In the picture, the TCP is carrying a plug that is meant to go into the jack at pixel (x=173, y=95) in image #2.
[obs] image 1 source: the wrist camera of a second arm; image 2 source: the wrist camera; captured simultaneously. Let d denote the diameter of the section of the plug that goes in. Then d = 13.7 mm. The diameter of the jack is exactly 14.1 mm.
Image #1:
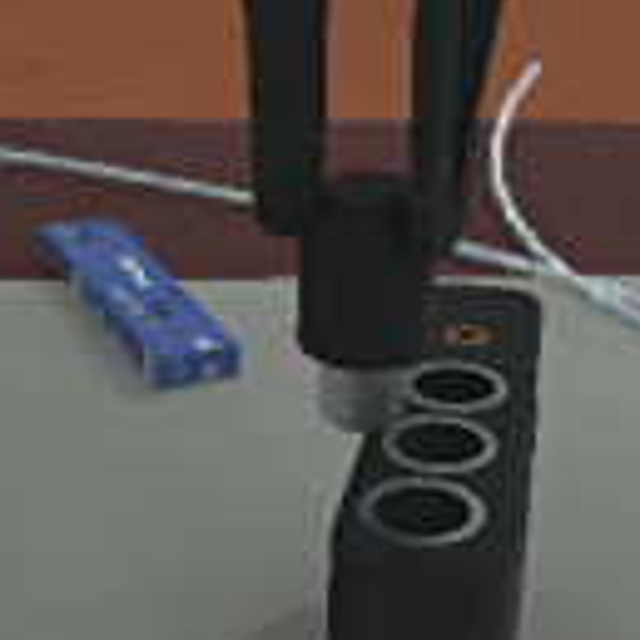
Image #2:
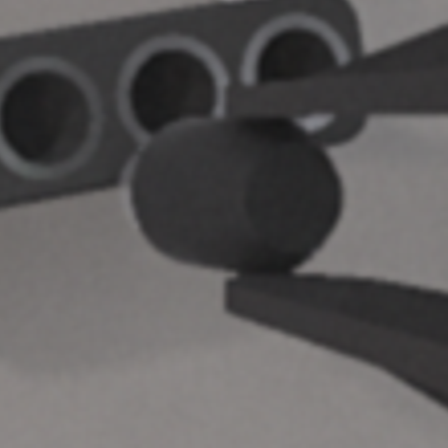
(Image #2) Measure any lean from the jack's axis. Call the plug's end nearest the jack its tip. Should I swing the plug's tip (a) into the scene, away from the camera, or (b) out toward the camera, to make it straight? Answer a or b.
a
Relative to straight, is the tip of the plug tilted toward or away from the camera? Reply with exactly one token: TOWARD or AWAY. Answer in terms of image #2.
TOWARD
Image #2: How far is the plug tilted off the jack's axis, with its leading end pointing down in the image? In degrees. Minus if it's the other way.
+2
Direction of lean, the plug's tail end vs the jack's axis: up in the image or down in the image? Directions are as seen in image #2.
Up
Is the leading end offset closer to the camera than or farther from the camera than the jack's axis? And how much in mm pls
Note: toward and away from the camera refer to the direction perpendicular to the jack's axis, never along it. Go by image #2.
Closer, 2.2 mm
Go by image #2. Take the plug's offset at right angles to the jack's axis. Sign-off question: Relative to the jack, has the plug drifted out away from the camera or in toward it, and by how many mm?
In toward the camera, 2.2 mm
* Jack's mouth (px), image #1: (439, 443)
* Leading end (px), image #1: (358, 417)
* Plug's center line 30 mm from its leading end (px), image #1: (366, 245)
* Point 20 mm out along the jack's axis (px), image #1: (445, 326)
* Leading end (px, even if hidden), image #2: (157, 189)
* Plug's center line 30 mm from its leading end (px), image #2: (255, 195)
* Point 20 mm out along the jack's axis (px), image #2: (232, 92)
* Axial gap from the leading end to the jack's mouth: 0.4 mm
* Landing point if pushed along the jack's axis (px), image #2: (156, 189)
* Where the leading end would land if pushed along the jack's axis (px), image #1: (358, 419)
